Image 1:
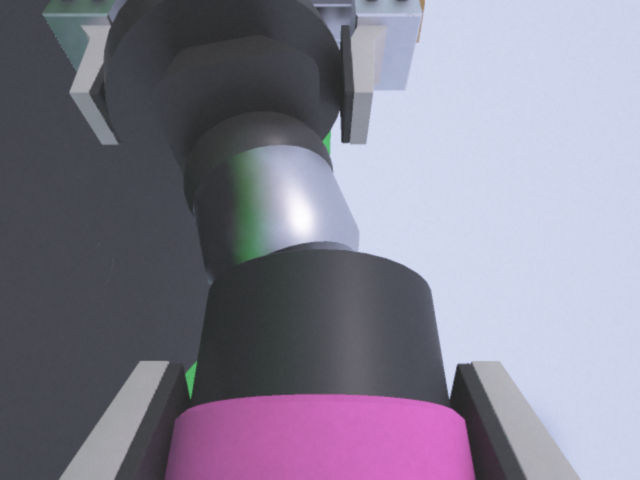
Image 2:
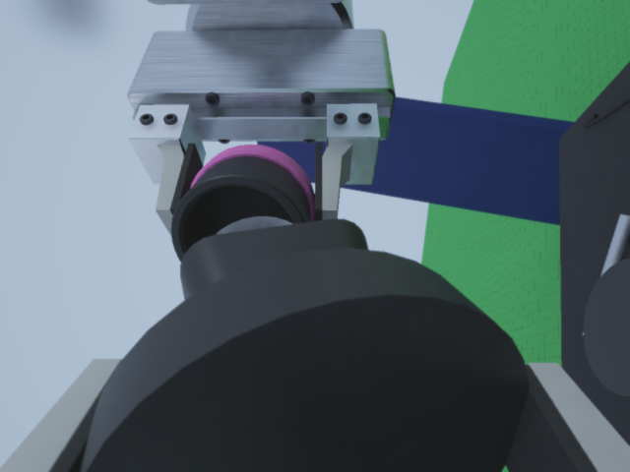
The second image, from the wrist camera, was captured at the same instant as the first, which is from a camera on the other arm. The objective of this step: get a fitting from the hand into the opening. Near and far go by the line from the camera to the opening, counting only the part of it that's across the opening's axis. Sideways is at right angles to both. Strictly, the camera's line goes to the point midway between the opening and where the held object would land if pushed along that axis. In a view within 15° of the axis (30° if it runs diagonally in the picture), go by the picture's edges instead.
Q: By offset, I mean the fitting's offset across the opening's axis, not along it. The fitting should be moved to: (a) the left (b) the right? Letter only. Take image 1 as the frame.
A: b
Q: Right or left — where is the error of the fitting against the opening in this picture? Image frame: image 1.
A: Left
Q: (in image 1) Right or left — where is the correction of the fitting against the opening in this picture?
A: Right
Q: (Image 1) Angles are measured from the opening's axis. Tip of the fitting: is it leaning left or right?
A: Right.
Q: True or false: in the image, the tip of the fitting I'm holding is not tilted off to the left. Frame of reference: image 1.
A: True
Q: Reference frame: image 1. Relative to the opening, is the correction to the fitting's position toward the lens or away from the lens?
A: Toward the lens
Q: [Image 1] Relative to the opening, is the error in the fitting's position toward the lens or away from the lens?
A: Away from the lens
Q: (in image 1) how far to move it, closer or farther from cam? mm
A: closer, 4 mm
